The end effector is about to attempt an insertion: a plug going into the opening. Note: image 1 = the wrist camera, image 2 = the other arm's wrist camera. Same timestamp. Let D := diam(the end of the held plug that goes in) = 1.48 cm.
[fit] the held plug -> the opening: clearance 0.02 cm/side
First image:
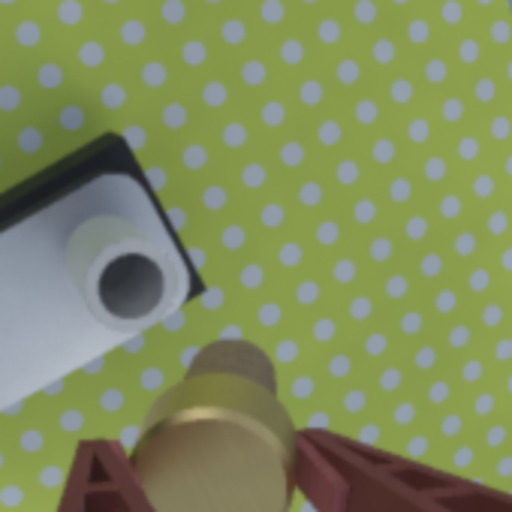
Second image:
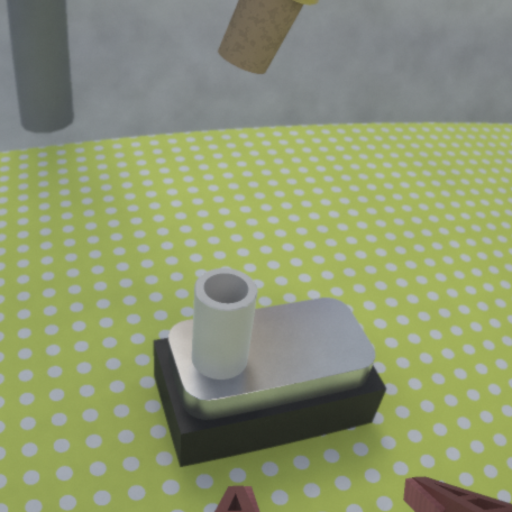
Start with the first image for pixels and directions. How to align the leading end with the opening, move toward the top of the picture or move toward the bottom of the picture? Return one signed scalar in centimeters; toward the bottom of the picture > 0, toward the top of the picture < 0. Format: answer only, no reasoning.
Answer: 0.36
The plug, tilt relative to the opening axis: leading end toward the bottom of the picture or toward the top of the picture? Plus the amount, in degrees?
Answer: up, 5.3°
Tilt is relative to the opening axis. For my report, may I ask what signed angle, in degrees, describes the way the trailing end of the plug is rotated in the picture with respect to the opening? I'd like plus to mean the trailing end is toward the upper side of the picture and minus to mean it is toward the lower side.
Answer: -5.3°
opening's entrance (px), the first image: (131, 286)
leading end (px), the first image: (231, 380)
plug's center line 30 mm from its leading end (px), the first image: (212, 472)
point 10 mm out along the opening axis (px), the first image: (139, 296)
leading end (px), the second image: (242, 60)
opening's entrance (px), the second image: (226, 287)
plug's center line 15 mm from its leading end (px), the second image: (266, 10)
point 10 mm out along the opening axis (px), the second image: (228, 265)
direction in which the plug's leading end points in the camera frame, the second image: [-0.36, 0.67, 0.64]
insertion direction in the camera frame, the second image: [-0.01, 0.73, 0.69]
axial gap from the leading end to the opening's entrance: 8.16 cm
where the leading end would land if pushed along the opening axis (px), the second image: (223, 294)
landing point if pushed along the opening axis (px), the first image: (132, 270)
